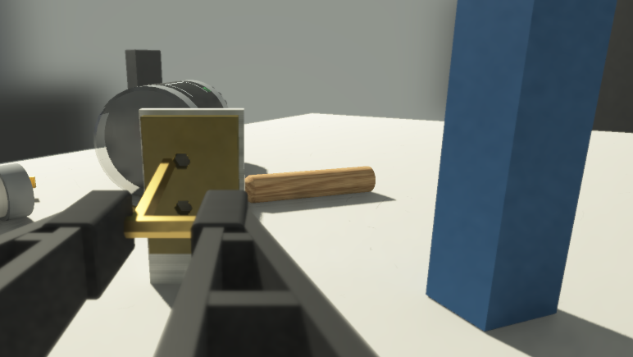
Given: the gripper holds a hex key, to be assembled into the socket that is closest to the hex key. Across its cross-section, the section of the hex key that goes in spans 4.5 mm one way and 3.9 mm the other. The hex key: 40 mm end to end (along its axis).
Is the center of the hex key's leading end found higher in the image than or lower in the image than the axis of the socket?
higher
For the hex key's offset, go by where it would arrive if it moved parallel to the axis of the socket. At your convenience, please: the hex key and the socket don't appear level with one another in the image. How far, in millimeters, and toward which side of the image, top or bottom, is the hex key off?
Toward the top, 1 mm
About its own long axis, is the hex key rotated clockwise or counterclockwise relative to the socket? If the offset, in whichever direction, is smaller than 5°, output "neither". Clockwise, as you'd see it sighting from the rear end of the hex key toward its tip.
neither
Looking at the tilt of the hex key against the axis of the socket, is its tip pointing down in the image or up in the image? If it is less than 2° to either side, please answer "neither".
up
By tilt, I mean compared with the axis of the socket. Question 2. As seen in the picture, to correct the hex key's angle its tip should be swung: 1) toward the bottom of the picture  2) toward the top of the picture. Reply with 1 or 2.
1
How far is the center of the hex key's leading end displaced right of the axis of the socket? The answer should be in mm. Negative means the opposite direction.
-2
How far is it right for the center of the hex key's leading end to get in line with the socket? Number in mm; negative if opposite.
+2
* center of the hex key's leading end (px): (168, 164)
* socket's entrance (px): (181, 161)
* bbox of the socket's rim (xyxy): [172, 153, 189, 168]
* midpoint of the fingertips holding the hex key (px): (170, 220)
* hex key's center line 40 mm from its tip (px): (135, 231)
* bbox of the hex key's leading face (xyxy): [160, 157, 175, 171]
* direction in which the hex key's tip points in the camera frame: [0.00, -0.41, 0.91]
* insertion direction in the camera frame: [0.00, -0.28, 0.96]
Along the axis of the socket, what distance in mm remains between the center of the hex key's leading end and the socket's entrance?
Hard to tell when looking along the axis: roughly 0 to 14 mm. A side view would help.
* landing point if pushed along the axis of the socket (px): (173, 158)
